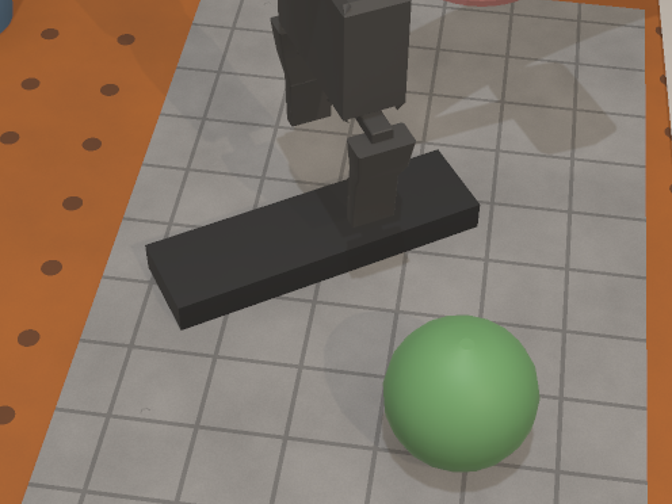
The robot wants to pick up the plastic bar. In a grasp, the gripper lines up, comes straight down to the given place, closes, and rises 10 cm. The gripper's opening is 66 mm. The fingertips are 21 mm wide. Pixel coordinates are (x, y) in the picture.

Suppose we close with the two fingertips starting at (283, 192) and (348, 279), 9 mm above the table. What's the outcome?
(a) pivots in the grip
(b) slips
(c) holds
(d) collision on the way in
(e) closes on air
c
